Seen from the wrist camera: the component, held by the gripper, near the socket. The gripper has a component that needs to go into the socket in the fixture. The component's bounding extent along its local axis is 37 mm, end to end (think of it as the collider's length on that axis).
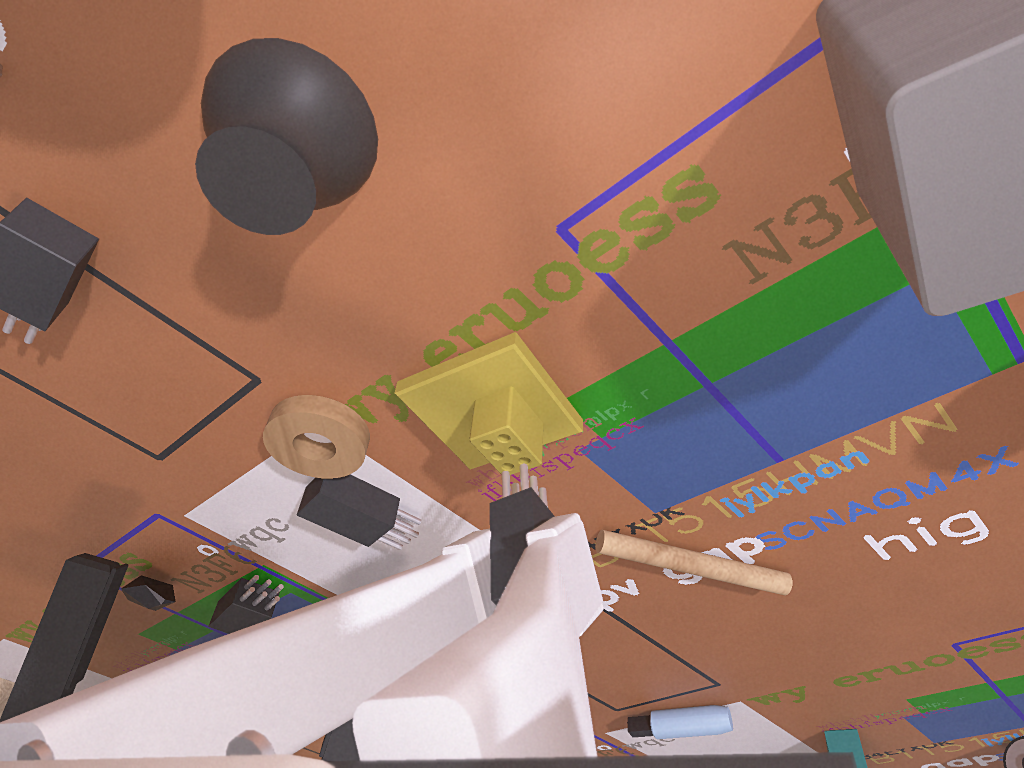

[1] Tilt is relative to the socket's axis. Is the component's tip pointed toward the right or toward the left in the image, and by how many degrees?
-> Toward the left, 5°
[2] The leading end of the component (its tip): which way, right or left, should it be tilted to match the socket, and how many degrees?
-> Right, 5°
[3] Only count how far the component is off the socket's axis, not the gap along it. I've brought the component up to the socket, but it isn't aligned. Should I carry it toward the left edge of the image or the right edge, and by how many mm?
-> The left edge, 5.1 mm
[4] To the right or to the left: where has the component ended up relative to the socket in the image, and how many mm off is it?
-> To the right, 5.1 mm
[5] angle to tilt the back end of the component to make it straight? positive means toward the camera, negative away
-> -5°
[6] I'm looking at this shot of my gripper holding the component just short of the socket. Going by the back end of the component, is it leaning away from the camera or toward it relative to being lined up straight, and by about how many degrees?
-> Toward the camera, 5°
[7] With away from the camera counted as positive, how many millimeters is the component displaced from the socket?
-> 2.9 mm
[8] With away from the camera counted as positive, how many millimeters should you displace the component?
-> -2.9 mm
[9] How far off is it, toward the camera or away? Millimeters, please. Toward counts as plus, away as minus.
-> -2.9 mm
